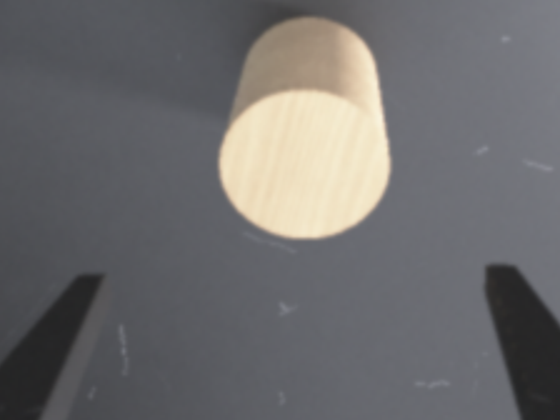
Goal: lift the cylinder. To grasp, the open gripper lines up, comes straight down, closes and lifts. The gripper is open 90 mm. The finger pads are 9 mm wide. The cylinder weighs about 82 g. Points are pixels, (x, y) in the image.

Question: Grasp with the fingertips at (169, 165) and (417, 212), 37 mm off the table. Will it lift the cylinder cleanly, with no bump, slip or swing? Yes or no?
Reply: No
